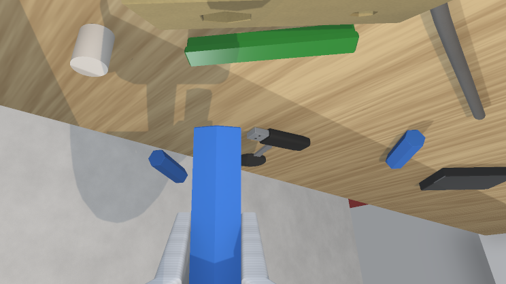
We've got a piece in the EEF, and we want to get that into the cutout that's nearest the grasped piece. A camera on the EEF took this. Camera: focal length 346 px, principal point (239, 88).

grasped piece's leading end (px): (218, 128)
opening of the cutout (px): (226, 17)
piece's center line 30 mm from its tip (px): (216, 239)
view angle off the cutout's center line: 78°
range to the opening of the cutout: 10.5 cm
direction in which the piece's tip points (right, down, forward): [0.00, -0.97, 0.24]
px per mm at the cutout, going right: 3.4
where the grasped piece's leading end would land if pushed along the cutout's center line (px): (215, 17)

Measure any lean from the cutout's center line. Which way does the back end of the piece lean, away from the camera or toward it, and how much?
Toward the camera, 14 degrees.

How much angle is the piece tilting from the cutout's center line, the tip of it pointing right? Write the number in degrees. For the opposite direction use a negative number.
+2

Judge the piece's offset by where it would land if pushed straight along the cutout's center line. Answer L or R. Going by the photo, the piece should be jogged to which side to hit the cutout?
R
